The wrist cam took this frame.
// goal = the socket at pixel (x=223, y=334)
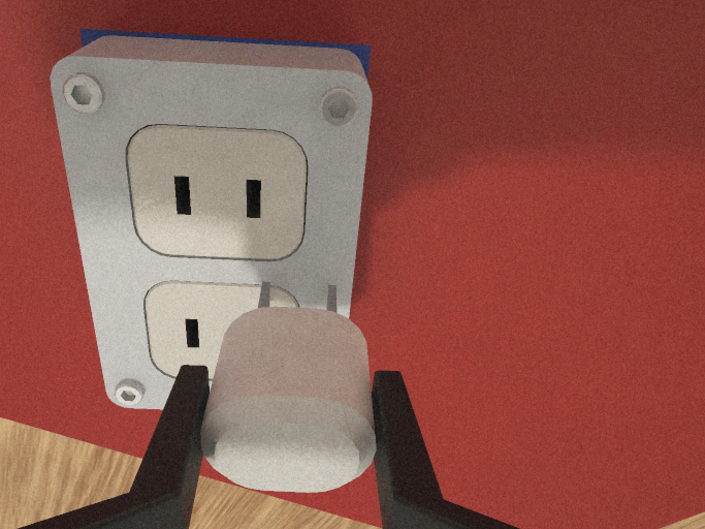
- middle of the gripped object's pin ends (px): [298, 296]
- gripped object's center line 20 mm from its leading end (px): [294, 361]
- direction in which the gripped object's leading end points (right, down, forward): [0.02, -0.54, 0.84]
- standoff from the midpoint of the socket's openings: 2 mm
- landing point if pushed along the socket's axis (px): [299, 291]
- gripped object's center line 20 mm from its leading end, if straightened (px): [296, 361]

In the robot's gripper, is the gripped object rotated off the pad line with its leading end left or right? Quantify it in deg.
2° right

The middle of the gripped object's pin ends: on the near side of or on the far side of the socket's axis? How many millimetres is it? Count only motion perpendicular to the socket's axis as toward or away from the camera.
13 mm to the near side

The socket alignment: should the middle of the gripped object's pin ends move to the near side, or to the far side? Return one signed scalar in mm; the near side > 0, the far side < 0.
-13

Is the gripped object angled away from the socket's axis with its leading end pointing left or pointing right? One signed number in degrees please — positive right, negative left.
1
